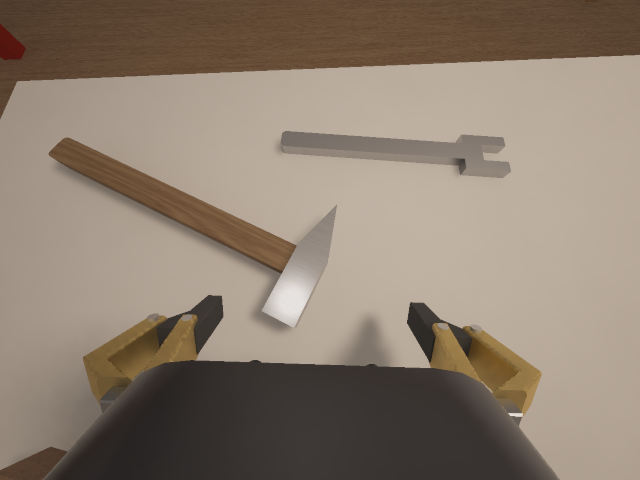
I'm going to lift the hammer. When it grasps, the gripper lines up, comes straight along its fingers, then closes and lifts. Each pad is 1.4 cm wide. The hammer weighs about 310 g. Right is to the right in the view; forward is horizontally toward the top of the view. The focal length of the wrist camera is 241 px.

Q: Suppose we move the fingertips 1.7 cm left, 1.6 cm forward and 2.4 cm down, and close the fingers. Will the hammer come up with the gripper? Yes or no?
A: Yes
